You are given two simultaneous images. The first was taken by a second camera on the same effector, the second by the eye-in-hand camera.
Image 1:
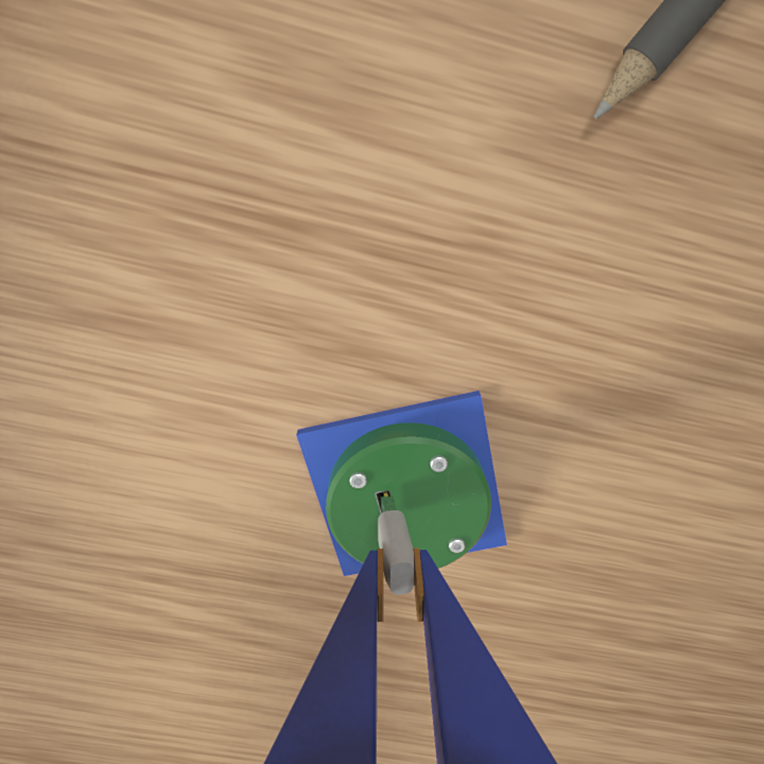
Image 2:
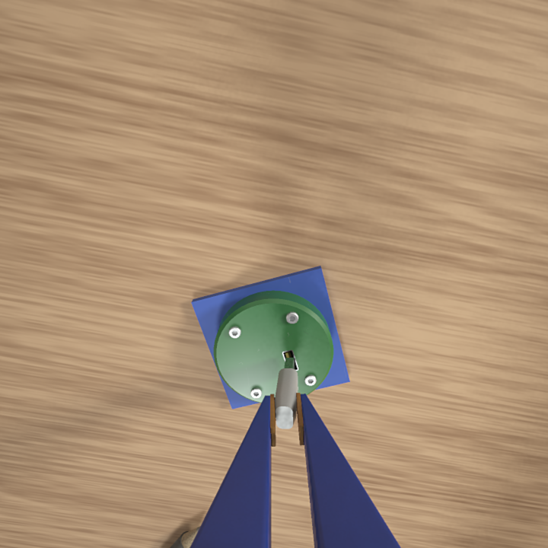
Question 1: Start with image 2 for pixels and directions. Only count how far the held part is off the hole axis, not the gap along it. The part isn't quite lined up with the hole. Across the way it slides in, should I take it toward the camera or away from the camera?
toward
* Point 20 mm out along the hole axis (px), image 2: (291, 382)

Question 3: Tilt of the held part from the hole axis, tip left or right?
Right
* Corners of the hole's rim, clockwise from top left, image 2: (282, 352), (292, 350), (298, 369), (288, 371)

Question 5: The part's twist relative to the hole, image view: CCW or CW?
CW

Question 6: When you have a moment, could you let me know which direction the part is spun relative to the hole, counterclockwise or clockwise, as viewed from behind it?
Clockwise
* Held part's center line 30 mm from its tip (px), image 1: (398, 561)
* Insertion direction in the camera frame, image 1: [-0.01, -0.39, 0.92]

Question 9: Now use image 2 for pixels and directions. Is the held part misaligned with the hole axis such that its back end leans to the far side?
Yes

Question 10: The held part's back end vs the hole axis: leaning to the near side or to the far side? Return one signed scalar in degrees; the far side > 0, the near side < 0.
2
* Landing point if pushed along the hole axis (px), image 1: (387, 503)
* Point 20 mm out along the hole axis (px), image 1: (387, 538)

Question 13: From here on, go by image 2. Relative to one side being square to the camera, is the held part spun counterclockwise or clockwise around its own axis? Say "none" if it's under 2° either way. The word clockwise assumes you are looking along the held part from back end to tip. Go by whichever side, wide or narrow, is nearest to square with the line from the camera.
Counterclockwise
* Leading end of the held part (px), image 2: (290, 367)
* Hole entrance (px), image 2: (290, 361)
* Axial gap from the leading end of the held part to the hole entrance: 4.3 mm
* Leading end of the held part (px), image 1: (387, 509)

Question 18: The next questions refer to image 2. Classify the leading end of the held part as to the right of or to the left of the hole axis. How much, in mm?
Left, 0.4 mm
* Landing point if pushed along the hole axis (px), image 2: (289, 362)
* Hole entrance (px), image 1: (385, 505)
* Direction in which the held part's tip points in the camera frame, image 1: [-0.11, -0.36, 0.93]
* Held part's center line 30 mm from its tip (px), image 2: (285, 404)
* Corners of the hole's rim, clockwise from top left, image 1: (375, 493), (388, 490), (395, 516), (383, 519)

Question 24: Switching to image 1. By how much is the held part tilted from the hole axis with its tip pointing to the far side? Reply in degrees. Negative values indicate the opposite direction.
2
